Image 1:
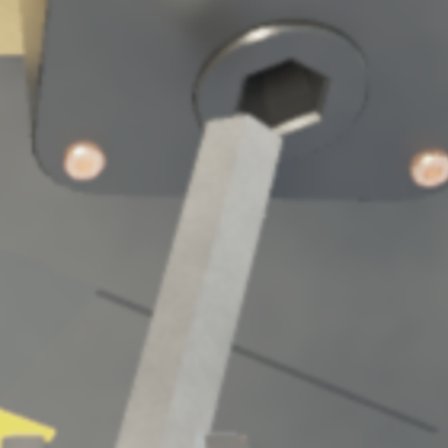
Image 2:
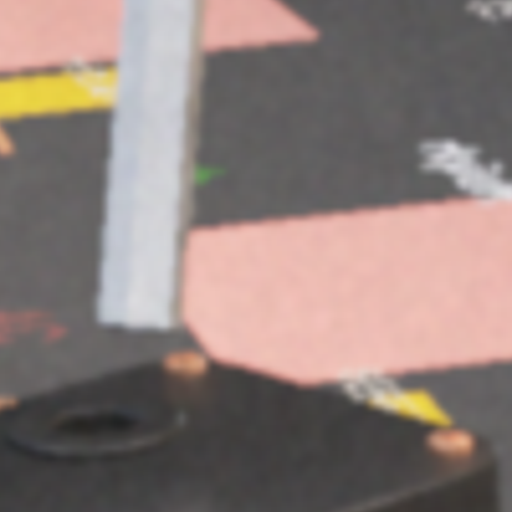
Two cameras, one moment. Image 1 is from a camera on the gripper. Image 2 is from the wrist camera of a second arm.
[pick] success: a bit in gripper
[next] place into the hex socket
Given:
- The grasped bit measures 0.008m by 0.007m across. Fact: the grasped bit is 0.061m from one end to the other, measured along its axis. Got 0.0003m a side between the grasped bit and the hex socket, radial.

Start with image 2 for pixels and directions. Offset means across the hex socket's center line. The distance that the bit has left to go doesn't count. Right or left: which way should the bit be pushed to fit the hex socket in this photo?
It should be pushed to the left.

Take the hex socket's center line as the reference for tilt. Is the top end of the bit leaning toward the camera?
No

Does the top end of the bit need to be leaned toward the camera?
Yes

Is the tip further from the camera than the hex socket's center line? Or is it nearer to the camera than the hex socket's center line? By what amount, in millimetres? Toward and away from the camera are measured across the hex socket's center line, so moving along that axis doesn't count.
2 mm further

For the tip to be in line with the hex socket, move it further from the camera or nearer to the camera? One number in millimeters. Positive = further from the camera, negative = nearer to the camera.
-2

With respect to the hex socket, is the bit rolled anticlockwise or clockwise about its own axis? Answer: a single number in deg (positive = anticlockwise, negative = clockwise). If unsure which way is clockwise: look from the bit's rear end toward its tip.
1

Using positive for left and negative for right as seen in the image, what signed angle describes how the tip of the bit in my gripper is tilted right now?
8°

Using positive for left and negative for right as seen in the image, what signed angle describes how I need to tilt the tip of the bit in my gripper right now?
-8°

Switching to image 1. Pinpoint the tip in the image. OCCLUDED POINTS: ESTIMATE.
(242, 140)

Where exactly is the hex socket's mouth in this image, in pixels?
(282, 97)

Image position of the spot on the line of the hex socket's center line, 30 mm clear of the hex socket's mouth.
(337, 320)

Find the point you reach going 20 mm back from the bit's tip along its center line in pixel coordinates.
(198, 306)

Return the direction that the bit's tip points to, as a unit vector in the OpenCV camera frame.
[0.31, -0.78, 0.55]

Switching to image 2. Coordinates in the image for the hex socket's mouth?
(95, 420)

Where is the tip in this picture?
(140, 331)

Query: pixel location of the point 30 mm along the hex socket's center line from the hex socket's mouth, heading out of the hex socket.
(73, 111)

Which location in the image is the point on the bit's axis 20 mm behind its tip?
(156, 121)

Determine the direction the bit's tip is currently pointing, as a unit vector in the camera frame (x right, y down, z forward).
[-0.07, 1.00, -0.03]

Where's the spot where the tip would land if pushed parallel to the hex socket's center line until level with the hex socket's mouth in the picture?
(145, 409)

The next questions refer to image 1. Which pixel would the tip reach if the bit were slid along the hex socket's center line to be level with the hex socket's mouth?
(231, 87)

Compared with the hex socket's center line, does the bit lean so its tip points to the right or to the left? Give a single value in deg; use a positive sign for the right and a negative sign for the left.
20

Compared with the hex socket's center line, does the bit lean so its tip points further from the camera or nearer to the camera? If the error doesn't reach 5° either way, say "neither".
neither
